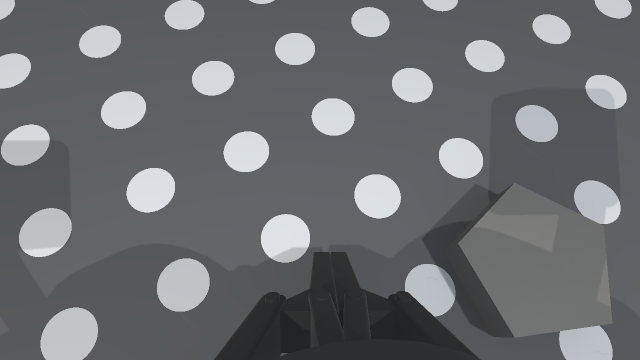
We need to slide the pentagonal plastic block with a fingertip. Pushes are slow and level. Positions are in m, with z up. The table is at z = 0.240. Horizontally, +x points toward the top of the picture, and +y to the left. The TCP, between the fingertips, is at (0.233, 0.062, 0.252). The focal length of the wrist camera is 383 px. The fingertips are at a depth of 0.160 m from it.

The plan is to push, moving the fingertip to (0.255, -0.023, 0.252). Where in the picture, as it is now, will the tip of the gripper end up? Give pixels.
(520, 218)

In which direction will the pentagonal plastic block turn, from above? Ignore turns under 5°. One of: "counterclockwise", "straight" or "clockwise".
clockwise
